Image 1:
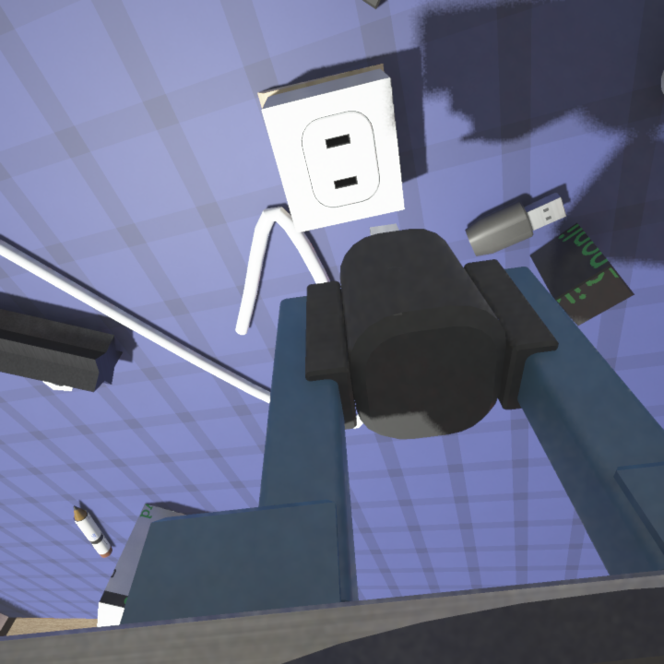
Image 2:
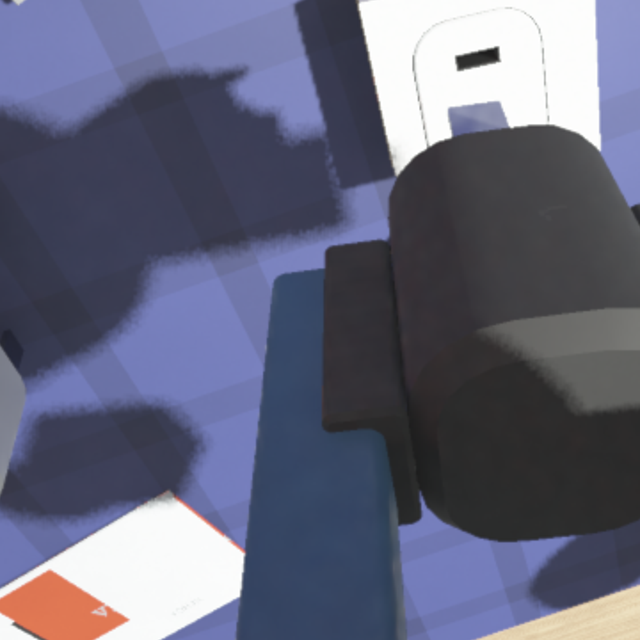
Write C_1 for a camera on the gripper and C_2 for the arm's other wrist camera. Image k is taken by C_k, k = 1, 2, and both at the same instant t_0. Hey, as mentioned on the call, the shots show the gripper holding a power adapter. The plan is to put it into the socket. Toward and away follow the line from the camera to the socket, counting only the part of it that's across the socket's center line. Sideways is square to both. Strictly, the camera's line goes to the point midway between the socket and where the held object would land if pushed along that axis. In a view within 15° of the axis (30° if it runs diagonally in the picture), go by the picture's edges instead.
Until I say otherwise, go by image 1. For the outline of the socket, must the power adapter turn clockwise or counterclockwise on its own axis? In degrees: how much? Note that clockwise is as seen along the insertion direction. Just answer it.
4 degrees counterclockwise

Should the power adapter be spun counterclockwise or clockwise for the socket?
Counterclockwise

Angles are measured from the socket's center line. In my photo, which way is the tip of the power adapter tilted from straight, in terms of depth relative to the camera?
Away from the camera

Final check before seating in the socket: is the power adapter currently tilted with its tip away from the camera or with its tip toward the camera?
It is tilted with its tip 3° away from the camera.

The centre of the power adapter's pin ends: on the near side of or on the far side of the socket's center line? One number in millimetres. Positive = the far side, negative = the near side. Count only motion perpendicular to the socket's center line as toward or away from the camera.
11

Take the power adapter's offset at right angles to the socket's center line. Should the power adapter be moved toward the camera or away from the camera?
toward the camera
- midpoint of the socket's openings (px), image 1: [342, 162]
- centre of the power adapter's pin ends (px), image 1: [384, 252]
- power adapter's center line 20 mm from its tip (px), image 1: [398, 292]
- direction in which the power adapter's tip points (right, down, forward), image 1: [-0.04, -0.58, 0.81]
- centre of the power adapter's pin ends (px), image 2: [475, 156]
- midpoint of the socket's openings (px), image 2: [482, 94]
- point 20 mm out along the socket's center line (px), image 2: [501, 142]
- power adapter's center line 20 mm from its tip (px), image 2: [501, 247]
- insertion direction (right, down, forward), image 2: [-0.04, -0.62, 0.78]
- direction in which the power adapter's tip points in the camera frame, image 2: [-0.05, -0.66, 0.75]
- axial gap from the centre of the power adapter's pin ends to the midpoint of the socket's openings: 44 mm
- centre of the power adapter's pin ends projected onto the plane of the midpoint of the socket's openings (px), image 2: [439, 42]
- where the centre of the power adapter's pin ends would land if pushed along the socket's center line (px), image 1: [366, 191]

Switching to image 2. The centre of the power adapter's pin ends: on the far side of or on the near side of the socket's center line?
near side
